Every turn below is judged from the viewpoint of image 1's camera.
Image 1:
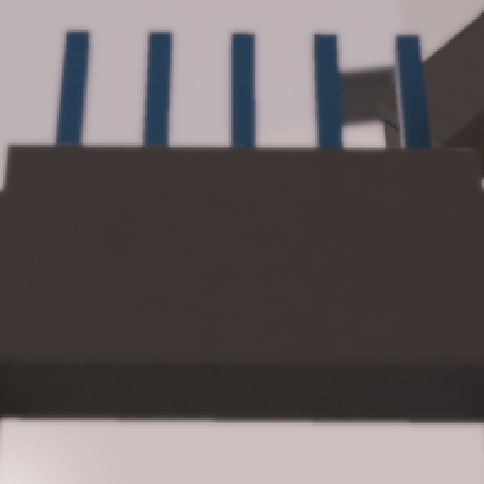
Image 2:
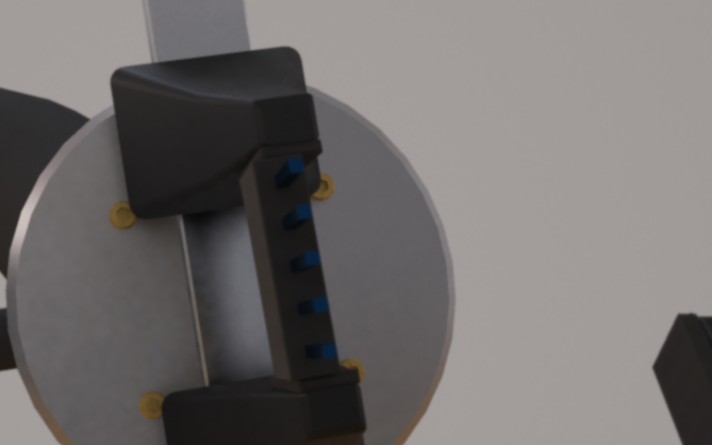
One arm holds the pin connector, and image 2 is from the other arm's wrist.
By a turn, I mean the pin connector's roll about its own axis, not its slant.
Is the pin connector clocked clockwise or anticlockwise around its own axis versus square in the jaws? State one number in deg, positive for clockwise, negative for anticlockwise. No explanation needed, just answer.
1
